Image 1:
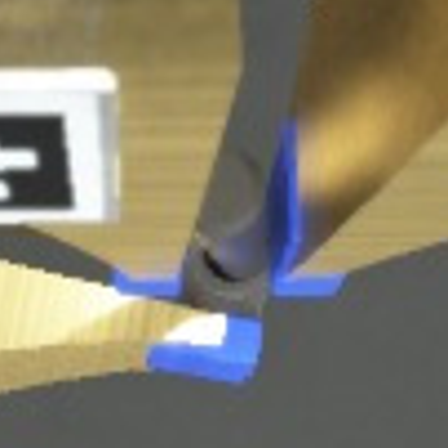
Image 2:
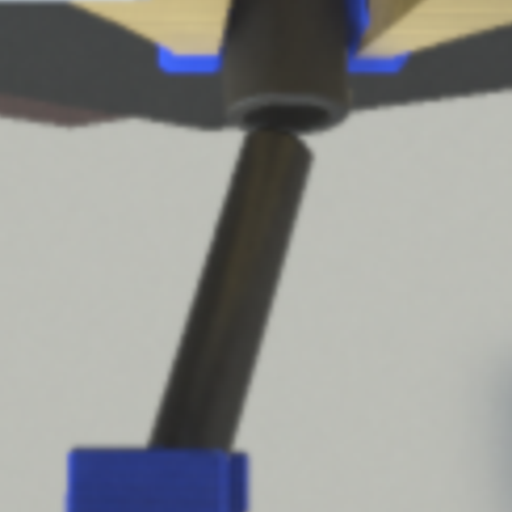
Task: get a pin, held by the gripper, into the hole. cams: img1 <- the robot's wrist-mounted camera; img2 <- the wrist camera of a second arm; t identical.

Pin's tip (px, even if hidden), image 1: [245, 252]
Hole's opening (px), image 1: [233, 252]
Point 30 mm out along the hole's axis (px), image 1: [256, 167]
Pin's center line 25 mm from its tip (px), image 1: [238, 236]
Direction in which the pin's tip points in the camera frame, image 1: [0.20, -0.02, 0.98]
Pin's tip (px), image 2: [280, 141]
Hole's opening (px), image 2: [287, 118]
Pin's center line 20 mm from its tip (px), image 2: [232, 303]
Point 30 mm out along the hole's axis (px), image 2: [294, 387]
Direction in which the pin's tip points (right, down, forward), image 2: [0.31, -0.86, 0.40]
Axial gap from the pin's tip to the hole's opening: 2.3 mm
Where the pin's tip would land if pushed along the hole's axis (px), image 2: [280, 122]
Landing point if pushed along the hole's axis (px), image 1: [243, 258]

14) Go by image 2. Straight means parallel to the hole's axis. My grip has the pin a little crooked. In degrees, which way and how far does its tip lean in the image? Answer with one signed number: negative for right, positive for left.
-16°

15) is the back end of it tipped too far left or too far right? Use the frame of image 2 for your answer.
left

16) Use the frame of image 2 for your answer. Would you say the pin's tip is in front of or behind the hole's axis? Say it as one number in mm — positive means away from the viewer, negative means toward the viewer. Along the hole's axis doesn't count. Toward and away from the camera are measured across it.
+1.6

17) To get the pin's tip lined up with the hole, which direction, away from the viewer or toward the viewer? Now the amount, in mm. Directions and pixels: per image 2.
Toward, 1.6 mm

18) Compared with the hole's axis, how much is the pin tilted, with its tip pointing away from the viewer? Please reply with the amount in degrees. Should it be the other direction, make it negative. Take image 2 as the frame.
+8

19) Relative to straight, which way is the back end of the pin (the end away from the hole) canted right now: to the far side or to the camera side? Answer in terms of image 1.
Camera side

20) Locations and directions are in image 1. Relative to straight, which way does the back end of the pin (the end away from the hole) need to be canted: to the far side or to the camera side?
Far side
